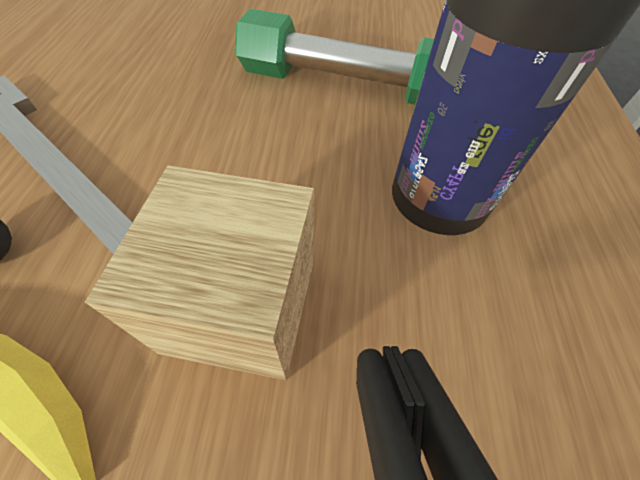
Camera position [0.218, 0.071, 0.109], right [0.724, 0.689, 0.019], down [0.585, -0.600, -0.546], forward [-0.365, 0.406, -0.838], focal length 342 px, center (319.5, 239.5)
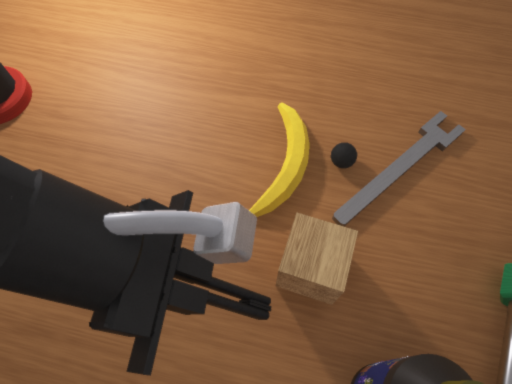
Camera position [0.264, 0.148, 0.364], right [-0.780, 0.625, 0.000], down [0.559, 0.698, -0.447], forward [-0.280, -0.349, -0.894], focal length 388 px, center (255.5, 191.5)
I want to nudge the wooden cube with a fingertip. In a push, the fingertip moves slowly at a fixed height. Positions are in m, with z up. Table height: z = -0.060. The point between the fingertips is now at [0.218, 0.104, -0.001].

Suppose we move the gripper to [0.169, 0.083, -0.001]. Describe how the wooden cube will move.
It slides, and turns clockwise by about 25° (seen from above).
